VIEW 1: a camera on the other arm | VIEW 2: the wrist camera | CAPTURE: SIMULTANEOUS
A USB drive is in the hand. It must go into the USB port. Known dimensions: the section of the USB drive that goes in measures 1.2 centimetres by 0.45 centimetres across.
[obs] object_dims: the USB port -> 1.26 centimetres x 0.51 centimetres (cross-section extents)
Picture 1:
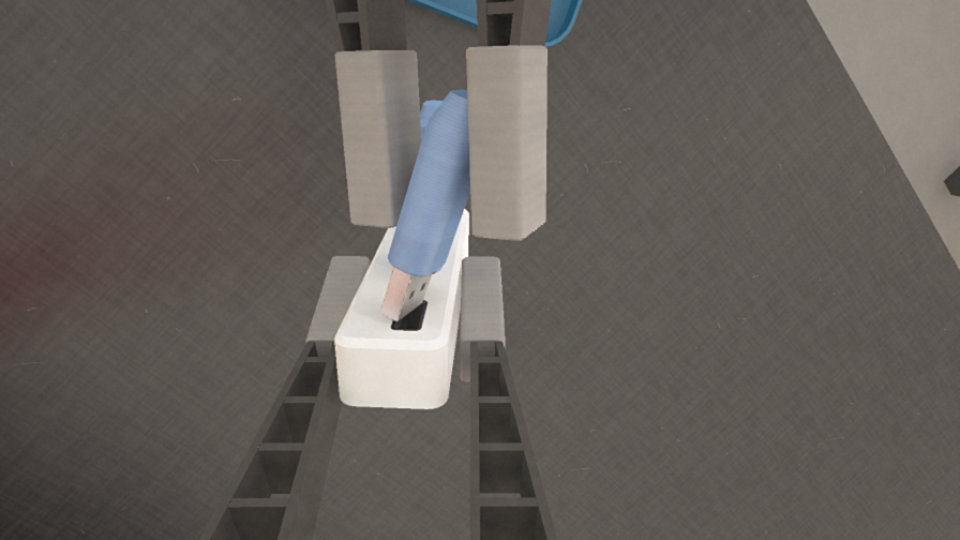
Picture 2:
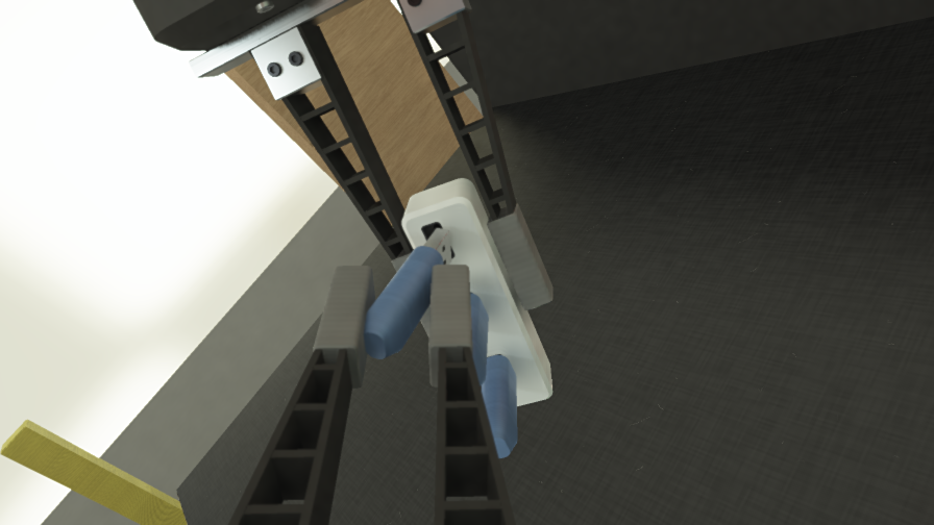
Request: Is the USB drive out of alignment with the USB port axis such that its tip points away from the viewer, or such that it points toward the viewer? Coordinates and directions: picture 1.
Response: Away

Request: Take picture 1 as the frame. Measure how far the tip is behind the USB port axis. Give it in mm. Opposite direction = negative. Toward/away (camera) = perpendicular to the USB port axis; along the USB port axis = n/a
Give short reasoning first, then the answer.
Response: Picture 1: tip at (401, 307), USB port at (409, 314)
Picture 2: tip at (444, 244), USB port at (438, 242)
Let g be the gap along the axis, d the offset away from picture 1's camera, and s the offset to the right in picture 1
s ≈ -1.7 mm
In picture 1 it looks 1.6 mm out along the axis: 0.88 g + 0.48 d = 1.6
In picture 2 it looks 2.0 mm across the axis (right is positive): 0.68 d - 0.73 s = 2.0
Solving: g = 1.2 mm, d = 1.1 mm
So: 1.1

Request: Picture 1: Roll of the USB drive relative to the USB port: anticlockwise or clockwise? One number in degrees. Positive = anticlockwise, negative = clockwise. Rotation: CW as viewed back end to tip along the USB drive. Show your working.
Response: Across its tip, its midline runs from (393, 303) to (410, 312)
Matched to the USB port, that would run from (391, 304) to (411, 310)
So it's rolled about 21° clockwise
So: -21

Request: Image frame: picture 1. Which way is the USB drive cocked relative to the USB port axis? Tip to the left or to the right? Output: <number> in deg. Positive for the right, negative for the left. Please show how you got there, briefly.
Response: Tip at (401, 307)
30 mm back along its center line: (441, 184)
If it were straight, that would be at (396, 175)
The difference has a component of 44.5 px to the right
At about 5.02 px/mm, that's 44.5 / 5.02 = 8.9 mm
Its back end leans asin(8.9 / 30) = 17° that way, so its tip points to the left
So: -17

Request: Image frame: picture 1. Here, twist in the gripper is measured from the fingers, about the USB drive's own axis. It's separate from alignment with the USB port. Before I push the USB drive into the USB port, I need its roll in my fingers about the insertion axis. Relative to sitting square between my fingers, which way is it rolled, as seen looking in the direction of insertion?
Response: Counterclockwise

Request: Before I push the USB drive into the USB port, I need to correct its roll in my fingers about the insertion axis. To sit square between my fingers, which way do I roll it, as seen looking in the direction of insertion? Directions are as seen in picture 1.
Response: Clockwise

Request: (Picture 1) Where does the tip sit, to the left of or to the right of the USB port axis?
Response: Left

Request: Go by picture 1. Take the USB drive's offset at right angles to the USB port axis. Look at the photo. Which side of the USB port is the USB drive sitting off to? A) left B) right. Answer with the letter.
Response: A
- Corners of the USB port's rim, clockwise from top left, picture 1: (402, 301), (424, 301), (417, 329), (393, 328)
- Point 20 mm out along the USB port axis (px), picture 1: (407, 229)
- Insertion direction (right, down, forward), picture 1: [-0.02, 0.91, 0.41]
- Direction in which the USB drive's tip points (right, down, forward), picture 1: [-0.32, 0.85, 0.42]
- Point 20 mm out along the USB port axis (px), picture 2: (431, 275)
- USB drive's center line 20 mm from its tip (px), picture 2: (418, 281)
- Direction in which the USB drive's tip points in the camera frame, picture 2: [0.34, -0.56, 0.75]
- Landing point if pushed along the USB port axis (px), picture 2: (444, 242)
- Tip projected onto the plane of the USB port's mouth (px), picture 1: (401, 312)
